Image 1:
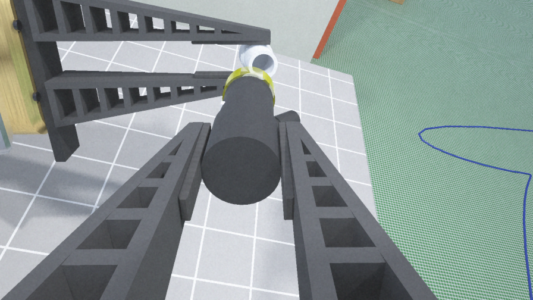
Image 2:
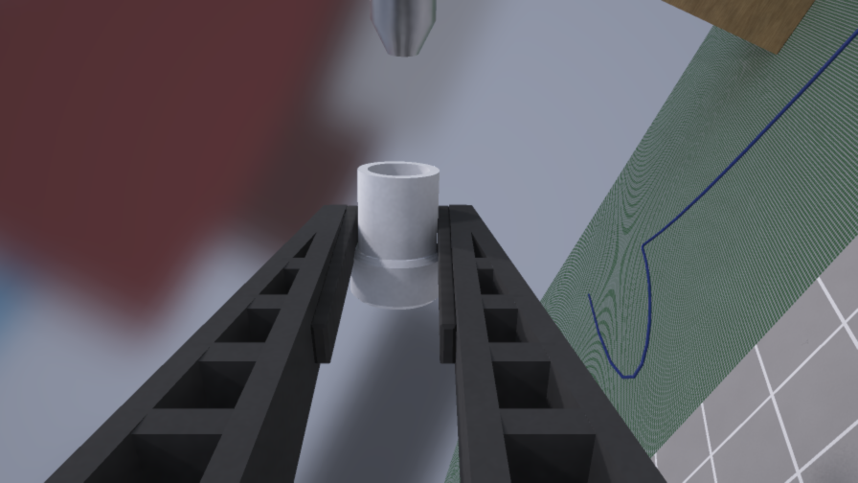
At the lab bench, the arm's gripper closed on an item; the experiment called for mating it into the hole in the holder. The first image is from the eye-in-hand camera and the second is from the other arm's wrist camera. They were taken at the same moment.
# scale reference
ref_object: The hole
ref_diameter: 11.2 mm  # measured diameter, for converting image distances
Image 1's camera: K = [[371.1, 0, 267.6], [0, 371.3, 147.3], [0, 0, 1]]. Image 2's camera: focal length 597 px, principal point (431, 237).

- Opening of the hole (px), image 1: (263, 65)
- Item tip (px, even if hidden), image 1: (250, 80)
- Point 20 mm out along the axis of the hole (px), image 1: (272, 77)
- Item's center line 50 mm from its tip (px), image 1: (245, 128)
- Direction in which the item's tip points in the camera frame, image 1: [-0.01, -0.47, 0.88]
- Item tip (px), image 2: (403, 53)
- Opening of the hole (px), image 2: (398, 169)
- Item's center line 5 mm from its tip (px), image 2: (403, 18)
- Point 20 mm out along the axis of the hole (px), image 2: (400, 52)
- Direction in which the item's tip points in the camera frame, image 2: [-0.03, 0.86, 0.50]
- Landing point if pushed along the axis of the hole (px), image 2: (400, 181)
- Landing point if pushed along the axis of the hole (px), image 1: (243, 67)
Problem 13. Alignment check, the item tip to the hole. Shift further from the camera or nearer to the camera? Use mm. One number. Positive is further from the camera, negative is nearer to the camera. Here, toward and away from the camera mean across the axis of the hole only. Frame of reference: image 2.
10
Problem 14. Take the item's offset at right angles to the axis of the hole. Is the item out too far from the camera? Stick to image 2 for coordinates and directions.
No
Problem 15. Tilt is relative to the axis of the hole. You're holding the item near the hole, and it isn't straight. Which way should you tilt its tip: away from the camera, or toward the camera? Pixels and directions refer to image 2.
toward
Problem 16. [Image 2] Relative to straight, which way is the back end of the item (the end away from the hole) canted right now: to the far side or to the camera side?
Camera side
